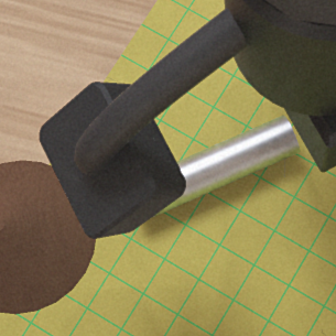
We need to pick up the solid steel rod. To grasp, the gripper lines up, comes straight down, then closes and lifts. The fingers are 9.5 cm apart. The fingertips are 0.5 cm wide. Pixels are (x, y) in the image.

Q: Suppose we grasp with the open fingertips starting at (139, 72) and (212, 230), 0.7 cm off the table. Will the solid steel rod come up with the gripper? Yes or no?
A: Yes
